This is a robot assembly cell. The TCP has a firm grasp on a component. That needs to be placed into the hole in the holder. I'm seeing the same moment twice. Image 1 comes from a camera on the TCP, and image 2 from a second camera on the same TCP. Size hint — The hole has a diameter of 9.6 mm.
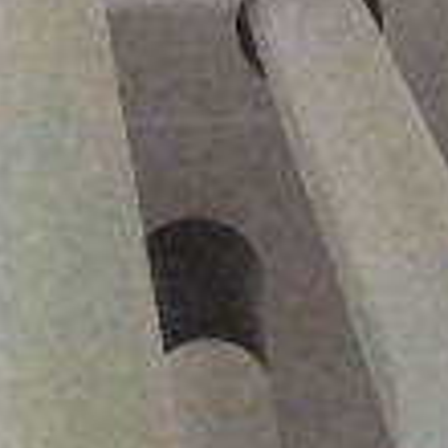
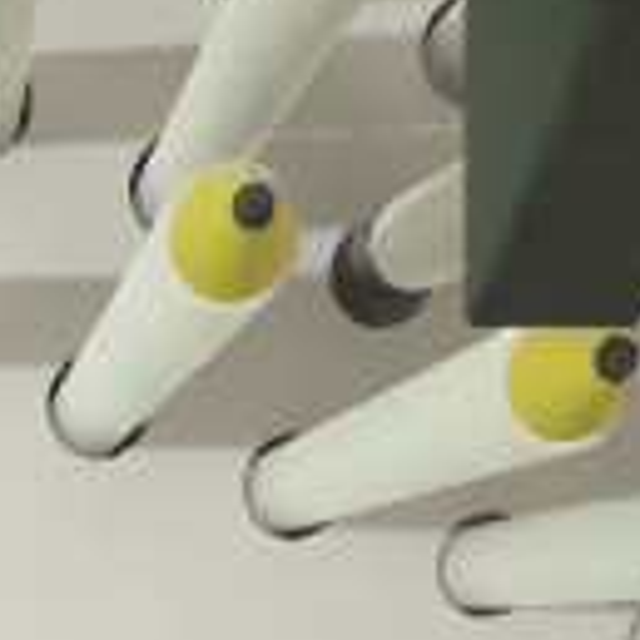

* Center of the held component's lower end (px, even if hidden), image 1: [197, 288]
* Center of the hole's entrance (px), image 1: [193, 284]
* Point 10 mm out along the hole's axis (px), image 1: [206, 345]
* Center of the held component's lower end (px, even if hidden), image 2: [389, 254]
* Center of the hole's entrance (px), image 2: [382, 272]
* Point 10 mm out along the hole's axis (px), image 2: [404, 255]
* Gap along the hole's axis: 3.3 mm
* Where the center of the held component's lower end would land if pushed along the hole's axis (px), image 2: [382, 259]
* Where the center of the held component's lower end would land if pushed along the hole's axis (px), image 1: [193, 269]
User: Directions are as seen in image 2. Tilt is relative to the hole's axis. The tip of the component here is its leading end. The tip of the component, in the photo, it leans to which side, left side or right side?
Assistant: right
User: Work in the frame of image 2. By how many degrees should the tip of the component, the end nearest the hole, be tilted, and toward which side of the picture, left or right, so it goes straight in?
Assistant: 2° to the left
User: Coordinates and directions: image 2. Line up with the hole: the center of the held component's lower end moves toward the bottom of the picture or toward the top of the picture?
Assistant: Down
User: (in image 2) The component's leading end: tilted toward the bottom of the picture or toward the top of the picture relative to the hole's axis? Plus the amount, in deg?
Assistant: Up, 4°
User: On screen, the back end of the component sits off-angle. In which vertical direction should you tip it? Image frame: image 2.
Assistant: Up
